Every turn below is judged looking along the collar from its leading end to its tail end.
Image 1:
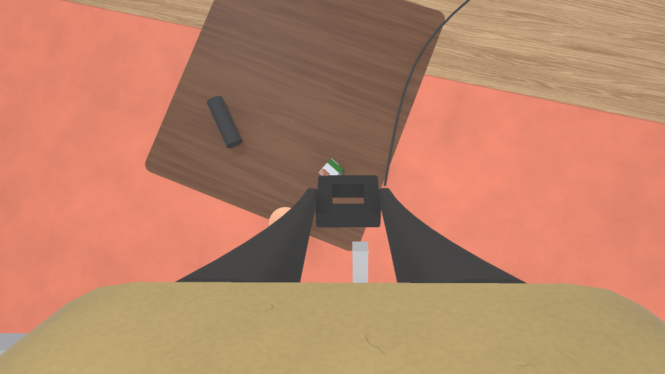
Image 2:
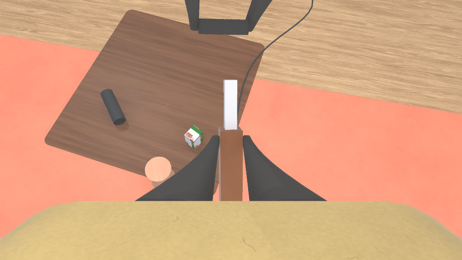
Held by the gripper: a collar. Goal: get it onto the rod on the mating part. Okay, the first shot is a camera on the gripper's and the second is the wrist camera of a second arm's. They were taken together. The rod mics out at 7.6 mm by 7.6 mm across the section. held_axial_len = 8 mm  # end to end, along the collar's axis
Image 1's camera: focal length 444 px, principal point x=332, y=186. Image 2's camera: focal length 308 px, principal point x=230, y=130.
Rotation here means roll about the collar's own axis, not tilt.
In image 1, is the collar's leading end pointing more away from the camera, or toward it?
Away

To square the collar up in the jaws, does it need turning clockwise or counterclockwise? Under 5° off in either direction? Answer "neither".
neither
